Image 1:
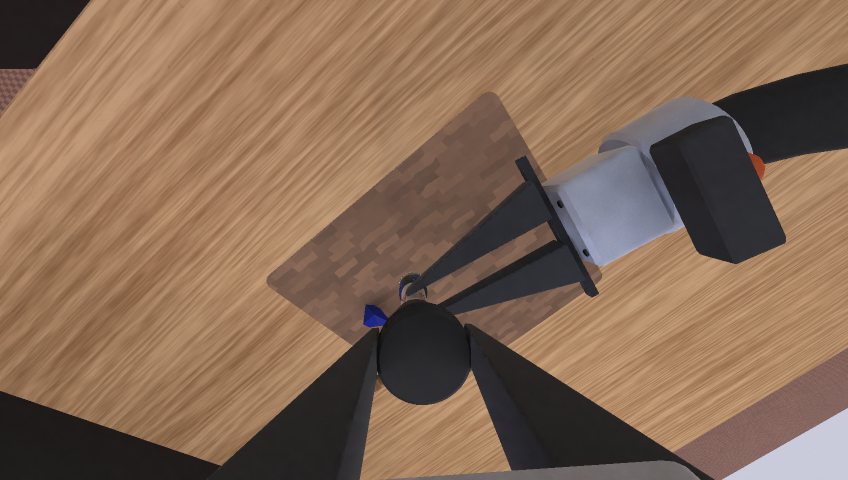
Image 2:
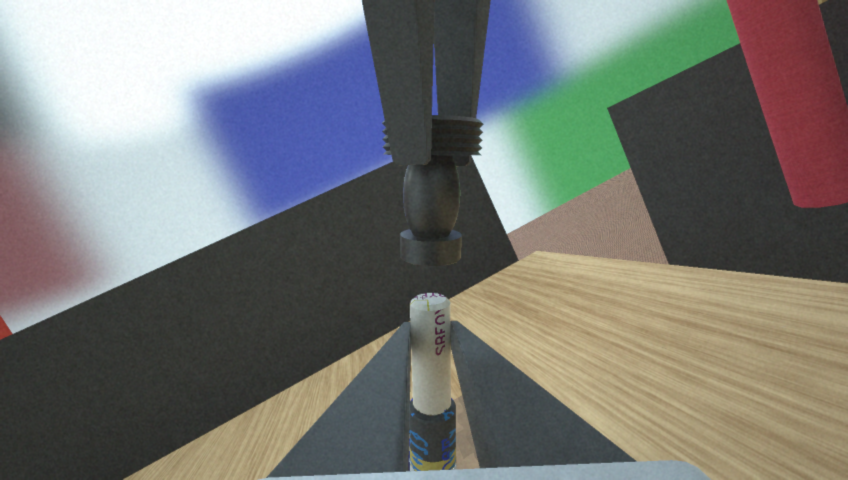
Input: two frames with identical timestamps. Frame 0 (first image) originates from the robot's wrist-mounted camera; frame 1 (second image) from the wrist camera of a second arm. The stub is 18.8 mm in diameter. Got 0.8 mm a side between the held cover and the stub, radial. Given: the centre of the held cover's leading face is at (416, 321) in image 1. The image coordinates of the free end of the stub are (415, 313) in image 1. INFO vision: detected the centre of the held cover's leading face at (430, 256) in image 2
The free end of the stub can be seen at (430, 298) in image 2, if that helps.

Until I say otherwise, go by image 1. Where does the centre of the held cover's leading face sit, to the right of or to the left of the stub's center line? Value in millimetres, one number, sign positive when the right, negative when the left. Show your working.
Leading end at (416, 321), stub at (415, 313)
Gap along the axis ≈ 19.9 mm
Pushed straight on, it lands at (415, 312)
Its miss has a component of 0.3 px to the right
Scale that way ≈ 1.55 px/mm
Offset = 0.3 / 1.55 = 0.2 mm
=> 0.2
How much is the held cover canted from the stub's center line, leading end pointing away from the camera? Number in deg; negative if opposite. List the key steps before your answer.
Leading end at (416, 321)
50 mm back along its center line: (423, 351)
If it were straight, that would be at (419, 357)
The difference has a component of 5.7 px nearer to the camera
At about 2.21 px/mm, that's 5.7 / 2.21 = 2.6 mm
Its rear end leans asin(2.6 / 50) = 3° that way, so its leading end points further from the camera
=> 3
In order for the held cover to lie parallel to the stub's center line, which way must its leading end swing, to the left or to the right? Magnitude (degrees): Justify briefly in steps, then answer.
Leading end at (416, 321)
50 mm back along its center line: (423, 351)
If it were straight, that would be at (419, 357)
The difference has a component of 4.5 px to the right
At about 2.28 px/mm, that's 4.5 / 2.28 = 2.0 mm
Its rear end leans asin(2.0 / 50) = 2° that way, so its leading end points to the left
=> 2° right
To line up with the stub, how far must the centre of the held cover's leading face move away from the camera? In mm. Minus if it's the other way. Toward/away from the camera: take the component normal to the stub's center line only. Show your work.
Image 1: leading end at (416, 321), stub at (415, 313)
Image 2: leading end at (430, 256), stub at (430, 298)
Let g be the gap along the axis, d the offset away from image 1's camera, and s the offset to the right in image 1
s ≈ 0.2 mm
In image 1 it looks 5.0 mm out along the axis: 0.29 g + 0.96 d = 5.0
In image 2 it looks 18.4 mm out along the axis: 0.93 g + 0.14 d - 0.33 s = 18.4
Solving: g = 20.0 mm, d = -0.8 mm
=> 0.8
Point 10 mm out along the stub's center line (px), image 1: (415, 317)
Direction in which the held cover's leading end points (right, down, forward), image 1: [-0.09, -0.02, 1.00]
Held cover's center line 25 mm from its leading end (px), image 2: (431, 201)
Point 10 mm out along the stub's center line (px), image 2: (429, 277)
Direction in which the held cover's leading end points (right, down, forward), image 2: [-0.01, 0.97, 0.25]
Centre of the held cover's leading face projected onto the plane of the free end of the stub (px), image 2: (431, 298)
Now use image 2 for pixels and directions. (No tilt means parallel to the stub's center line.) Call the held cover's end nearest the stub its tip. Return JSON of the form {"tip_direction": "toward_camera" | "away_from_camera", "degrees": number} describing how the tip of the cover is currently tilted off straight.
{"tip_direction": "away_from_camera", "degrees": 3}
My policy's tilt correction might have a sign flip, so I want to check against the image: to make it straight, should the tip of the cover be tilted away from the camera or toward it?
The tip should be tilted toward the camera.
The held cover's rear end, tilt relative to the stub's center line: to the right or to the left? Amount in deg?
2° right
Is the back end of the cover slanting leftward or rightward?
It slants rightward.
